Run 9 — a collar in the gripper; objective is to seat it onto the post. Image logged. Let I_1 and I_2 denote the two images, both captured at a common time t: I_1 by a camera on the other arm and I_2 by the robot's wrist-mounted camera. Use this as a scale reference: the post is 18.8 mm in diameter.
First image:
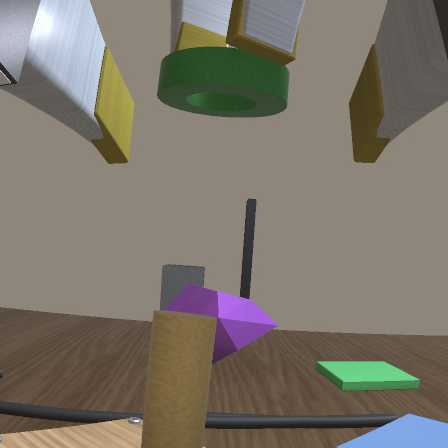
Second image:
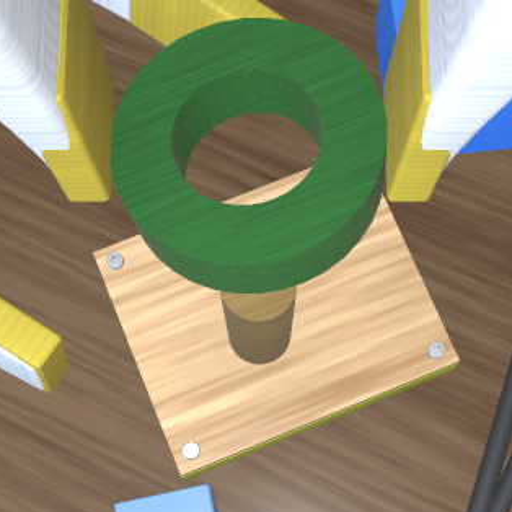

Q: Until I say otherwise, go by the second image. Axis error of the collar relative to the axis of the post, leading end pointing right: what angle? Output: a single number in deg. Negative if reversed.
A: 5.5
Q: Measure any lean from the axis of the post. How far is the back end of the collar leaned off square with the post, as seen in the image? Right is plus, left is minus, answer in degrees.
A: -5.5°
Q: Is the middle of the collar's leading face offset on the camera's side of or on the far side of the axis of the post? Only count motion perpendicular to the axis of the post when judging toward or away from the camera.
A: camera's side
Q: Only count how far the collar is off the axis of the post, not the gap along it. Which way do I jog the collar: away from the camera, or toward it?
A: away
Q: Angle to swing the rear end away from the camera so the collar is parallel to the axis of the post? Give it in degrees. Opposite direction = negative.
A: -6.0
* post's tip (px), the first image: (185, 314)
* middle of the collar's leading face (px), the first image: (221, 102)
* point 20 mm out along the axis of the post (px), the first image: (193, 247)
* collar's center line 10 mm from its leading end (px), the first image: (224, 73)
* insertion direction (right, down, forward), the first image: [-0.12, 0.99, -0.05]
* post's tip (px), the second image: (258, 282)
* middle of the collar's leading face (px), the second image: (254, 174)
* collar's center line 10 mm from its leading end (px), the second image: (246, 139)
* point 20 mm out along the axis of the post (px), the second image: (257, 255)
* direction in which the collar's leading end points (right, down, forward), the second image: [0.10, 0.27, 0.96]
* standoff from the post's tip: 66.7 mm
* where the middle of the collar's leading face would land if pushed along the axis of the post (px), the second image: (258, 293)
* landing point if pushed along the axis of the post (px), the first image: (193, 315)
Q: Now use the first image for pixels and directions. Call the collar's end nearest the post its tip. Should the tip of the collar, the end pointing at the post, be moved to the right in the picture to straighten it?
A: No
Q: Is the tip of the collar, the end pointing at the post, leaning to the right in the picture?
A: Yes
